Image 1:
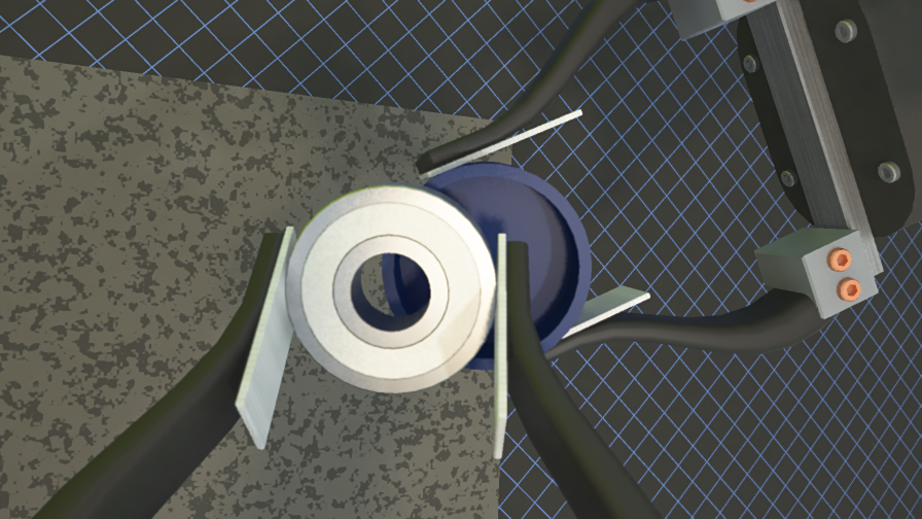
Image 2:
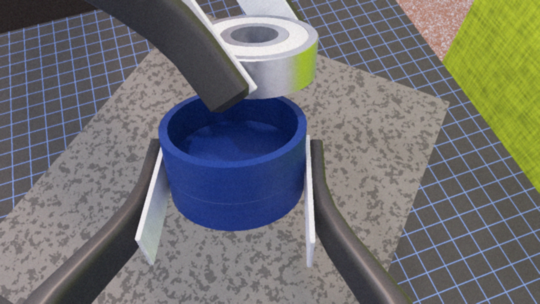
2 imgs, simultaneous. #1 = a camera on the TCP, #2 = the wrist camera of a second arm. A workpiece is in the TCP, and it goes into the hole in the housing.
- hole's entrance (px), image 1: x=486, y=269
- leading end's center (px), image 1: x=397, y=280
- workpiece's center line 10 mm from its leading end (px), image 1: x=391, y=290
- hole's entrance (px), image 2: x=233, y=121
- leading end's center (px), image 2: x=255, y=69
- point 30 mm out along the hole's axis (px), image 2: x=225, y=22
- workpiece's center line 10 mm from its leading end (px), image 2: x=254, y=39
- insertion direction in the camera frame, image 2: [0.01, 0.81, 0.59]
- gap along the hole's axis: 9.3 mm
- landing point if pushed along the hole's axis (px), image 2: x=256, y=95
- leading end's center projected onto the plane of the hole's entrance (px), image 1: x=403, y=271

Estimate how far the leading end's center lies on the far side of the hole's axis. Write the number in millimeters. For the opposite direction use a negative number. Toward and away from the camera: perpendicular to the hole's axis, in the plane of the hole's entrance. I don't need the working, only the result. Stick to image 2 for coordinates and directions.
15.8

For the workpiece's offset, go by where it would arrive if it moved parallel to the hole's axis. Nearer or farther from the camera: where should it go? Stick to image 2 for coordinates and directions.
nearer
